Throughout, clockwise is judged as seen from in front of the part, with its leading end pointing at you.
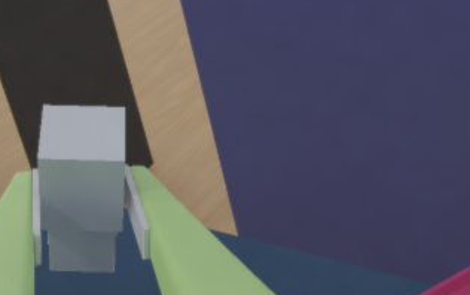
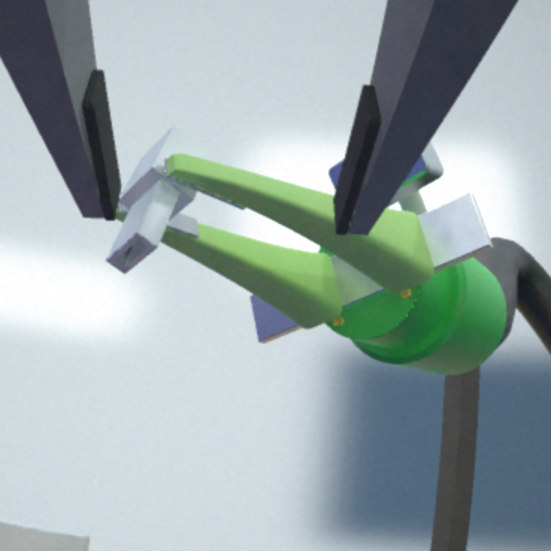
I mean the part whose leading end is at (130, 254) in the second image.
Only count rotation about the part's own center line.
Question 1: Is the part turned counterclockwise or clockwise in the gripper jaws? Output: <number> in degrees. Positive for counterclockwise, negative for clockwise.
6
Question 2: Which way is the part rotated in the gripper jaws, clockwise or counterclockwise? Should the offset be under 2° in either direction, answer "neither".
Counterclockwise
